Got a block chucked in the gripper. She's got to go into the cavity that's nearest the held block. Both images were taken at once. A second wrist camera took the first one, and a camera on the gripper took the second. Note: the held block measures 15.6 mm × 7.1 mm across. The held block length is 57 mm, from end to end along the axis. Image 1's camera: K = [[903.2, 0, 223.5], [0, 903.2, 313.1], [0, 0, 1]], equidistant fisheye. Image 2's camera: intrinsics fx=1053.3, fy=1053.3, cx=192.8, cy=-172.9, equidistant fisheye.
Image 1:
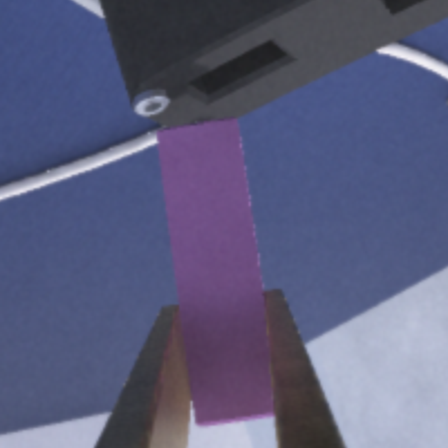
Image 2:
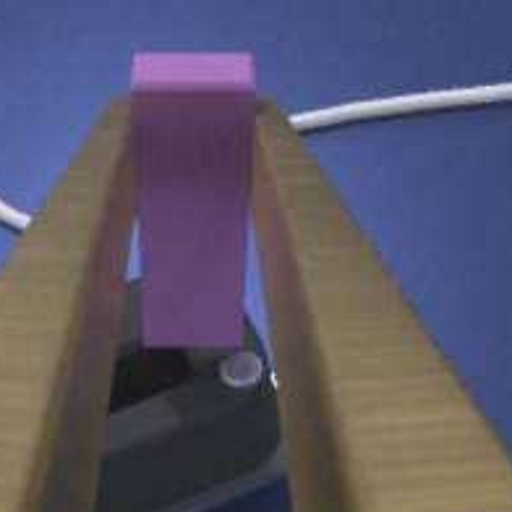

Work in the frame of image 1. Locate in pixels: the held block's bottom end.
[197, 127]
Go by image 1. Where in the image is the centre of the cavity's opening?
[238, 73]
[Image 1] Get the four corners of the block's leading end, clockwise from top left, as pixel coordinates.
[159, 128], [232, 116], [234, 126], [164, 137]
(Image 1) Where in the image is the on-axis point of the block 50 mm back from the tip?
[234, 383]
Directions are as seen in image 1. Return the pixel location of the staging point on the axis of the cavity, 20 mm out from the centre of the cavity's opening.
[271, 163]
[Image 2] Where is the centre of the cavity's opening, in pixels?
[136, 372]
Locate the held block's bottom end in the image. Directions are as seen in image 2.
[193, 331]
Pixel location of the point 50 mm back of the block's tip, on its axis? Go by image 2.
[193, 108]
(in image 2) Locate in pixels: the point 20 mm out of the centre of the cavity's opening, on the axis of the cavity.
[109, 310]
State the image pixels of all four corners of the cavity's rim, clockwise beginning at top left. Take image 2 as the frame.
[75, 369], [177, 329], [198, 374], [93, 415]
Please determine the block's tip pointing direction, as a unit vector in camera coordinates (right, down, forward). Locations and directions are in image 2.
[0.00, 0.89, 0.45]
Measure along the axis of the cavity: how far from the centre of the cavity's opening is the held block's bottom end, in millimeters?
6.9 mm
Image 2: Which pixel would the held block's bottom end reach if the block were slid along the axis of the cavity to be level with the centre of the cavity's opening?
[200, 351]
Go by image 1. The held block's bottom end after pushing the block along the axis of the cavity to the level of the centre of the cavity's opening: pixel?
[187, 97]
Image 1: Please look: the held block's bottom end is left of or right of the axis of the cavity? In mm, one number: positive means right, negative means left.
-10.9
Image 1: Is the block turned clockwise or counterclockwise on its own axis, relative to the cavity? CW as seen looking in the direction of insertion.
Clockwise
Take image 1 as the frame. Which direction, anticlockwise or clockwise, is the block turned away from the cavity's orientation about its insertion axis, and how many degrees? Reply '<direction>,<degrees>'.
clockwise,21
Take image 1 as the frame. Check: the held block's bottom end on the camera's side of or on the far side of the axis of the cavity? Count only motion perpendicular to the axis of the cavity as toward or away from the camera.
Far side
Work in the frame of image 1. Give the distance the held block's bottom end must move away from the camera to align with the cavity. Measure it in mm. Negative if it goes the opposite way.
-2.7
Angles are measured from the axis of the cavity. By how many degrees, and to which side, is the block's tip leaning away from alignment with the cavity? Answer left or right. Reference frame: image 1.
10 degrees, right
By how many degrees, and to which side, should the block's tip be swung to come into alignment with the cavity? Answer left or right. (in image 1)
10 degrees, left
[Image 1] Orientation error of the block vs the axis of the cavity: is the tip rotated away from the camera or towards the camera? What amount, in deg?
Towards, 4°
